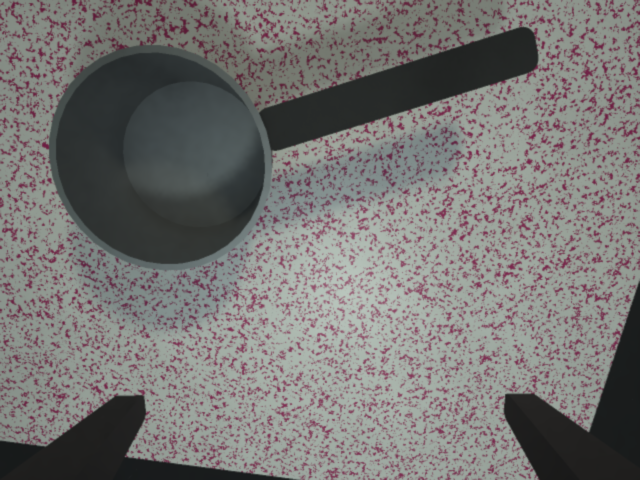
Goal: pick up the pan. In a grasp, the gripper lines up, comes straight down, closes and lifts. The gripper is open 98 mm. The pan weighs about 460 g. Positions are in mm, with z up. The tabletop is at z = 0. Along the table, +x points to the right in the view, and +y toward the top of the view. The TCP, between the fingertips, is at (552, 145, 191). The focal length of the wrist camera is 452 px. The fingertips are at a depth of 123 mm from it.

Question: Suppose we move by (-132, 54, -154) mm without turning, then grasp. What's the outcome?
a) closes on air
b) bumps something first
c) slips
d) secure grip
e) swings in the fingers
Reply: d

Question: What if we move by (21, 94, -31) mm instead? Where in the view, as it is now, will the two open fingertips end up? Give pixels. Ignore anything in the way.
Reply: (229, 54) and (567, 51)

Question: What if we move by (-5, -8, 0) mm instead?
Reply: (129, 431) and (483, 429)

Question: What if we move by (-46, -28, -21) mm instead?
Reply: (39, 443) and (334, 442)

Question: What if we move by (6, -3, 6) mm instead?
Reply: (160, 430) and (536, 429)
